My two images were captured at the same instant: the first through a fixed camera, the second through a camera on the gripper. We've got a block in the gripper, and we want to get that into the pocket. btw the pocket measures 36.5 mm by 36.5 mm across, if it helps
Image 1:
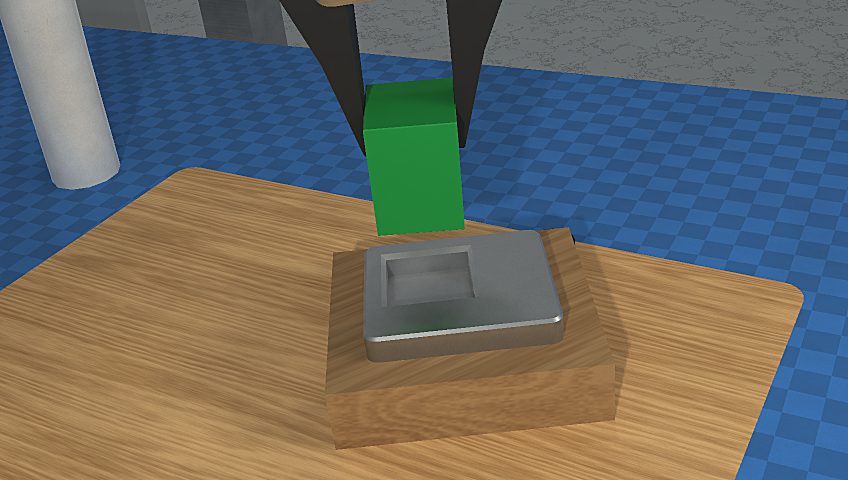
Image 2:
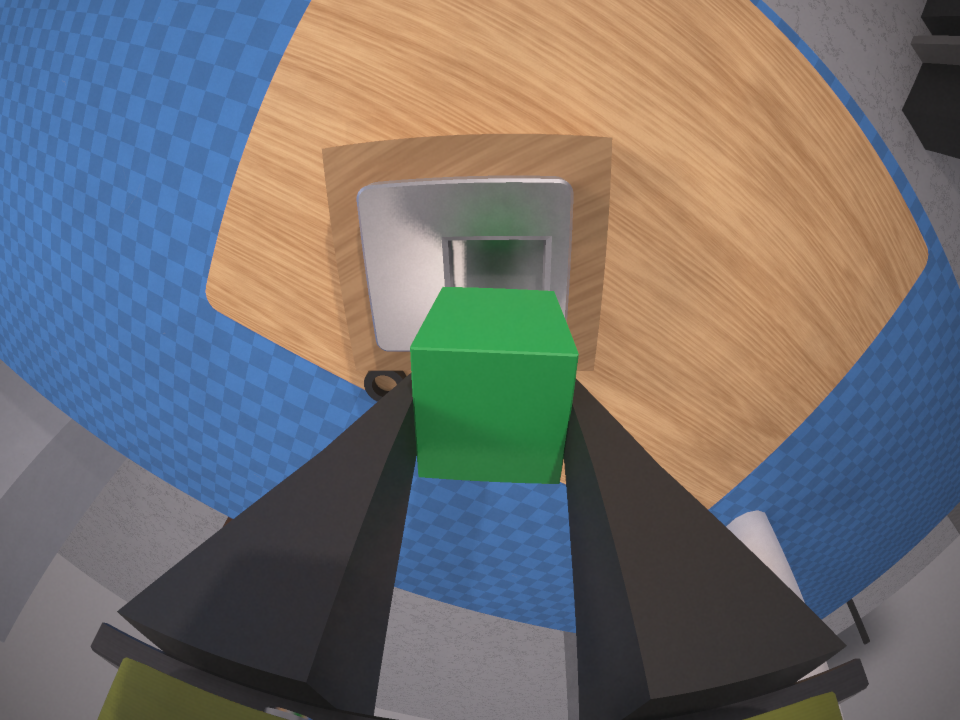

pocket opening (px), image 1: [428, 274]
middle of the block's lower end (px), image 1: [420, 207]
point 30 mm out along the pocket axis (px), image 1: [421, 214]
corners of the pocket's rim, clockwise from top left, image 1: [385, 256], [467, 247], [474, 294], [386, 304]
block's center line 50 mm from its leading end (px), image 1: [409, 103]
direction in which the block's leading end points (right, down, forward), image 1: [0.09, 0.79, 0.61]
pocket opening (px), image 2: [497, 287]
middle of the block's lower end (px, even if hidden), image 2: [496, 339]
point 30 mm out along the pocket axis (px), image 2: [496, 320]
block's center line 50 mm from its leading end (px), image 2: [491, 422]
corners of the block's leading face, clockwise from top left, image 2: [444, 287], [552, 291], [544, 388], [445, 383]
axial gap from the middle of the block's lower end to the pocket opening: 29.0 mm
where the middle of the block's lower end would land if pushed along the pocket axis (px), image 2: [497, 305]
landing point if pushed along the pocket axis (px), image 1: [427, 265]

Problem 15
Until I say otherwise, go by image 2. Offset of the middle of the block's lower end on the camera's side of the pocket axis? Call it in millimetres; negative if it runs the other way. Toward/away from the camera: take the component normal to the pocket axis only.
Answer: -7.5

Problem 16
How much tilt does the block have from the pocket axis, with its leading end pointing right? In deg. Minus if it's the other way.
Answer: 1

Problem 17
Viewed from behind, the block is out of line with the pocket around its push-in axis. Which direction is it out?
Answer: Clockwise

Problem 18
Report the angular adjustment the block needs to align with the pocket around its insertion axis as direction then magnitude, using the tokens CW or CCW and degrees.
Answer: CCW 2

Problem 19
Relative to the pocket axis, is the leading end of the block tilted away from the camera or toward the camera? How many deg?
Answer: away, 6°

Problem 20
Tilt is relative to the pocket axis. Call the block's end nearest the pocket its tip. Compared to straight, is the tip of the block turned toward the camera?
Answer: No

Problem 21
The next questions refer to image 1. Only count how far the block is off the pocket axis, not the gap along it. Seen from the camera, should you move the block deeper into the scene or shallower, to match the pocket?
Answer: Shallower
